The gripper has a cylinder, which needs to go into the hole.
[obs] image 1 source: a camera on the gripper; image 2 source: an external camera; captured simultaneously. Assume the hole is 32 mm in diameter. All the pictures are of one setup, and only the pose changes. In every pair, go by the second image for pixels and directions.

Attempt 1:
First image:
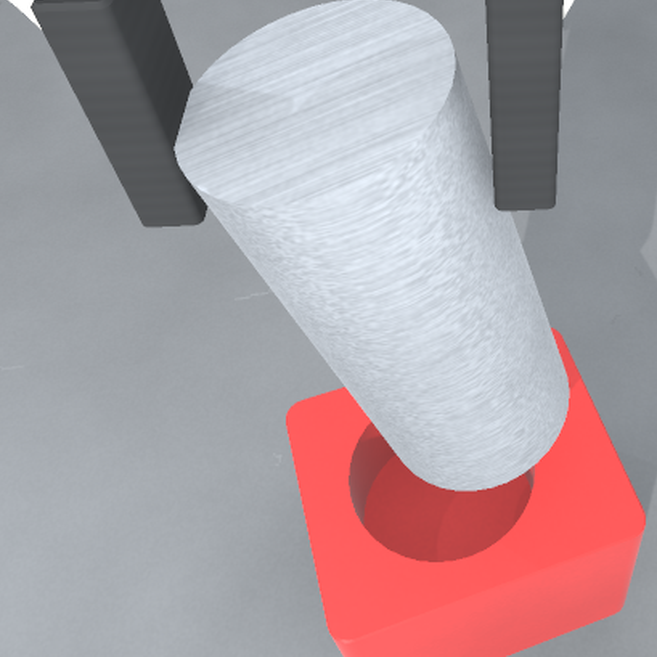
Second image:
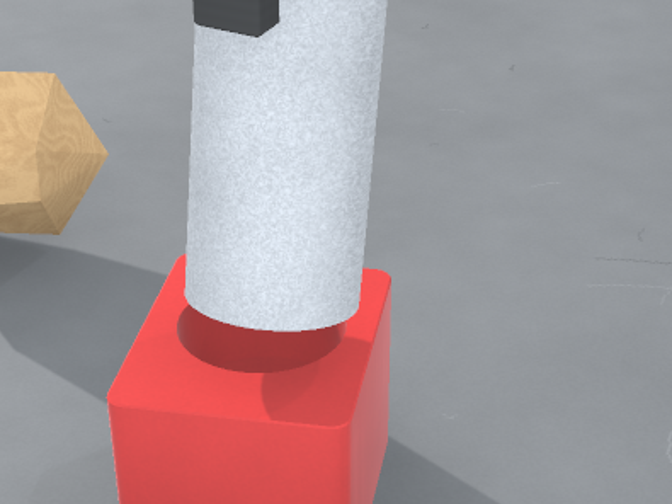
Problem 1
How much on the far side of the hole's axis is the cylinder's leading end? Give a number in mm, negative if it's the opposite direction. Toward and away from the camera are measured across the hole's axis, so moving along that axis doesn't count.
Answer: -8.9

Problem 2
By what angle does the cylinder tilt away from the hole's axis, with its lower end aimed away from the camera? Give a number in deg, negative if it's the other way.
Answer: -11

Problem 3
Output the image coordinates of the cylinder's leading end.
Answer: [272, 297]

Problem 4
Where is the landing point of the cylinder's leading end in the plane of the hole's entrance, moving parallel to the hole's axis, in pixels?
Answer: [274, 350]

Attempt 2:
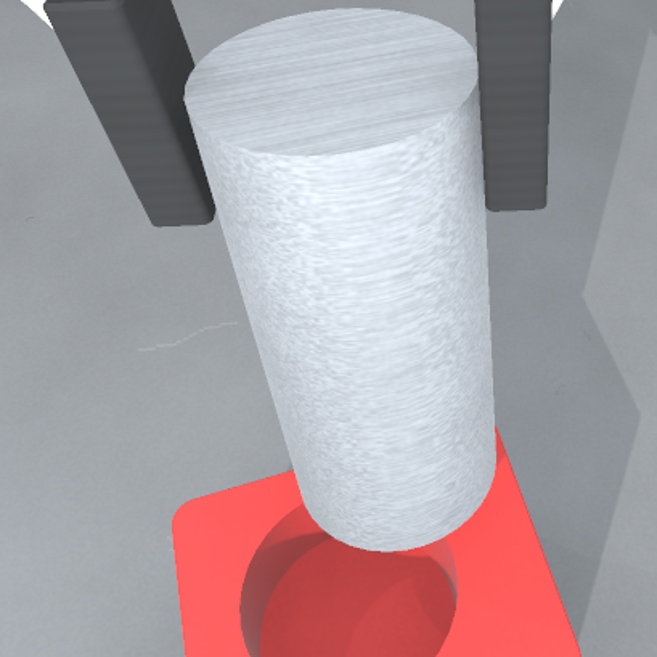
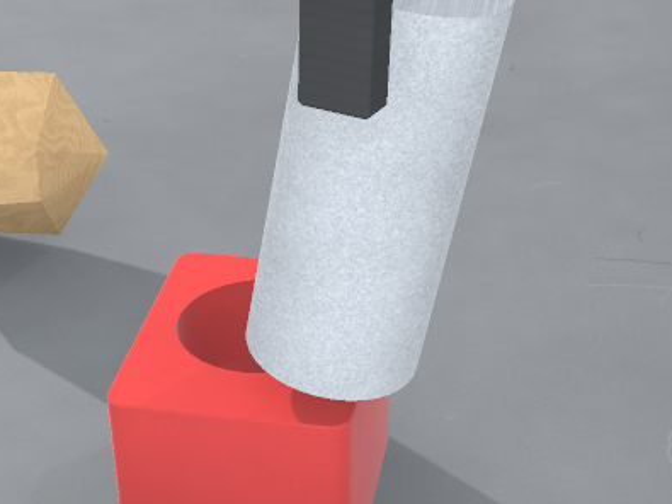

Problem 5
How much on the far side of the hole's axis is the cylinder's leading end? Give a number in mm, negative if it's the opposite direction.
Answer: -14.6

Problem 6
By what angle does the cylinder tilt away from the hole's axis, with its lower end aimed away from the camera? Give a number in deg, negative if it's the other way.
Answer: 2

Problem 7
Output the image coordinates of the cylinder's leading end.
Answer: [332, 346]

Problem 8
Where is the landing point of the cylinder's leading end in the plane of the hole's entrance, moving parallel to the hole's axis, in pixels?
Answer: [332, 367]

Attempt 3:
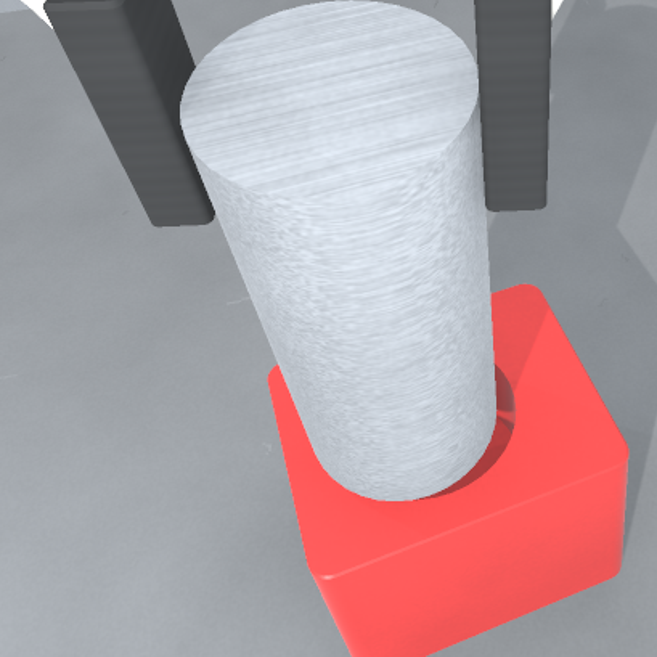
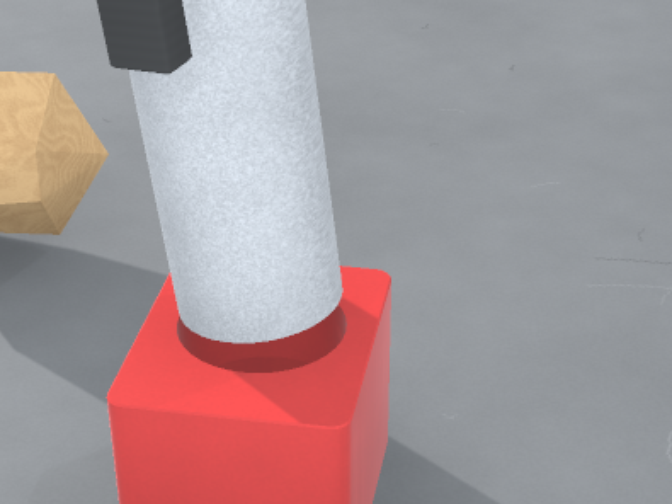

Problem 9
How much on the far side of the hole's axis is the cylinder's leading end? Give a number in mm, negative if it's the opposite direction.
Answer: 3.3

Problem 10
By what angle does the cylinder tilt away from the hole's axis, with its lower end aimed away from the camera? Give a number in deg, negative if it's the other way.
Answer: -1

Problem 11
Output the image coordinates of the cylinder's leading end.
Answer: [260, 297]

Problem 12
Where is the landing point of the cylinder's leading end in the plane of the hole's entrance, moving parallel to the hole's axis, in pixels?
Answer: [261, 314]

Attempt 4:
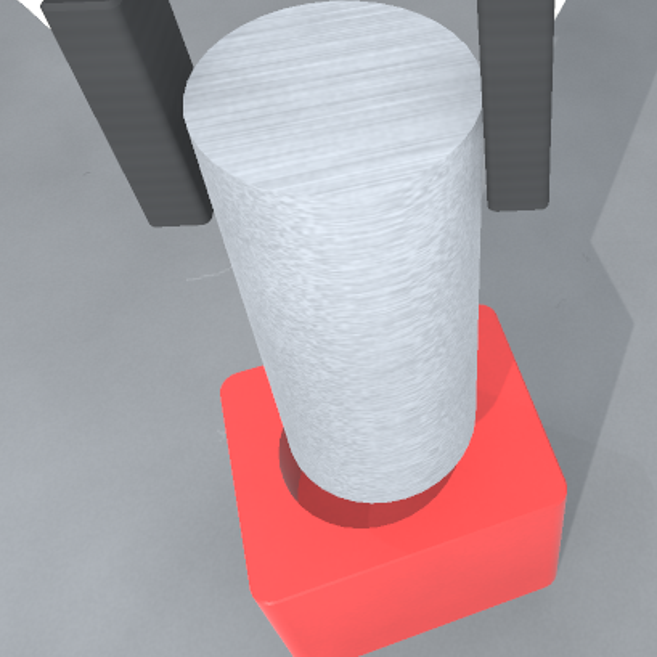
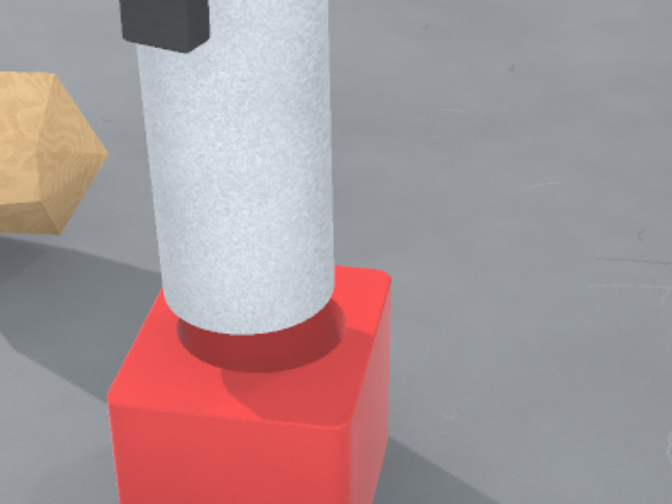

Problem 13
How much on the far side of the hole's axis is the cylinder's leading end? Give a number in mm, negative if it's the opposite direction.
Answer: -2.4

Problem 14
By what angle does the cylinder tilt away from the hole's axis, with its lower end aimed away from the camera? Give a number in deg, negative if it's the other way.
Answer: 2

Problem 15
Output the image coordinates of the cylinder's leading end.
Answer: [249, 284]

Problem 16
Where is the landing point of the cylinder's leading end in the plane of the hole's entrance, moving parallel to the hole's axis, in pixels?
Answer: [251, 331]

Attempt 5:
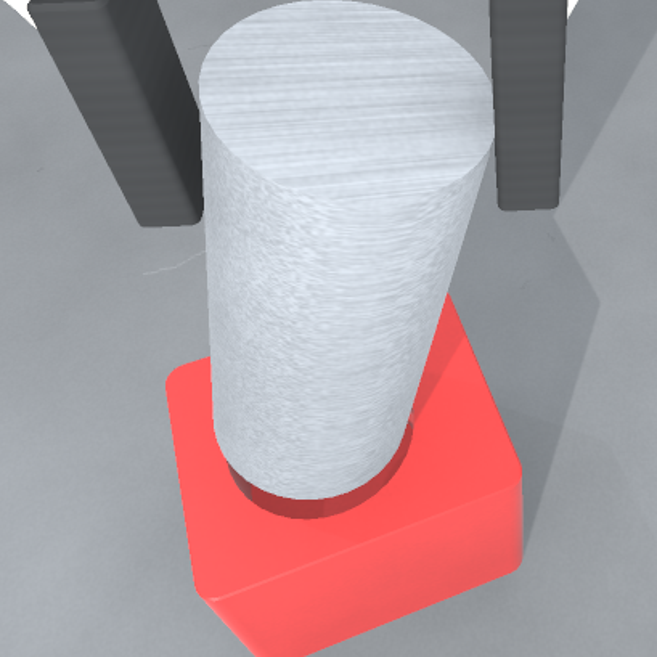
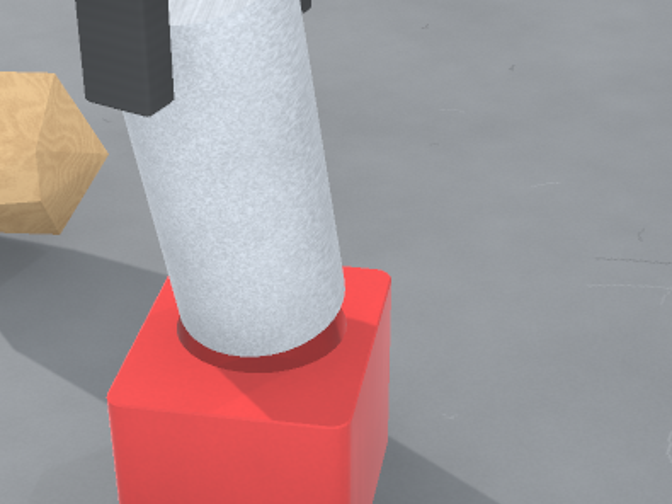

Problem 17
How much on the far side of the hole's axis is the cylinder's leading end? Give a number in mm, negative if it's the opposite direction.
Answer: 0.0

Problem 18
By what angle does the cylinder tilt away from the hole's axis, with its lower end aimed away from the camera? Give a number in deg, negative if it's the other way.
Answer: 12

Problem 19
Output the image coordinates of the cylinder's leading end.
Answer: [261, 294]

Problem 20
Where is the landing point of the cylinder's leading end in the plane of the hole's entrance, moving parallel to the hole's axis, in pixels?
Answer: [262, 324]

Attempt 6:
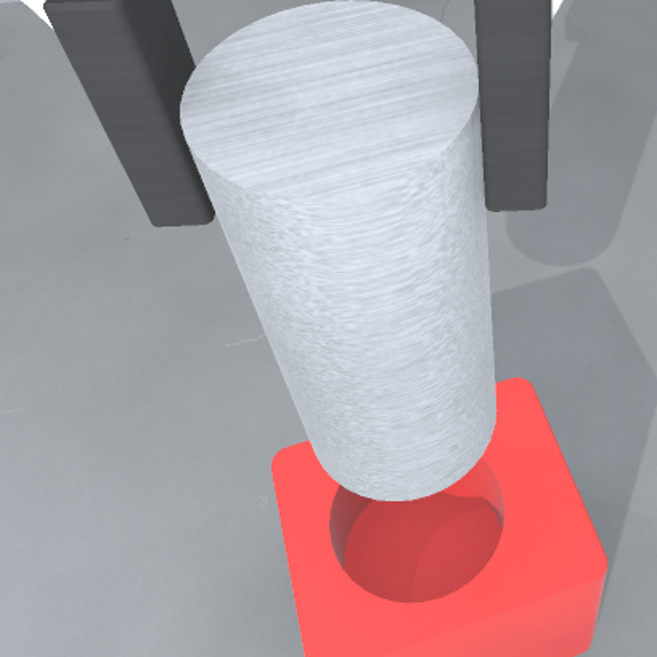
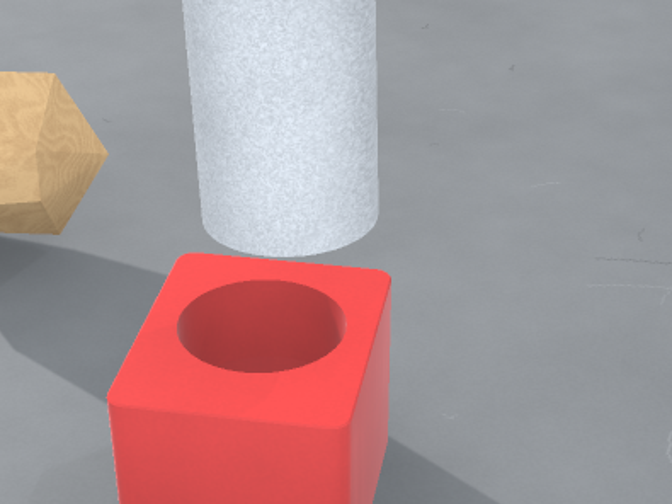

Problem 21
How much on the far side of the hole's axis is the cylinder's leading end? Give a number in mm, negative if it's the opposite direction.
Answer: -2.8

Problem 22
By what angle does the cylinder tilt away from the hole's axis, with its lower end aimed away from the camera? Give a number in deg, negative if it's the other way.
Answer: -2

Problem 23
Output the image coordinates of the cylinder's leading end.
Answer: [290, 213]

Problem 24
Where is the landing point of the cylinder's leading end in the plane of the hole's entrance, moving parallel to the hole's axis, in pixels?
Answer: [293, 331]
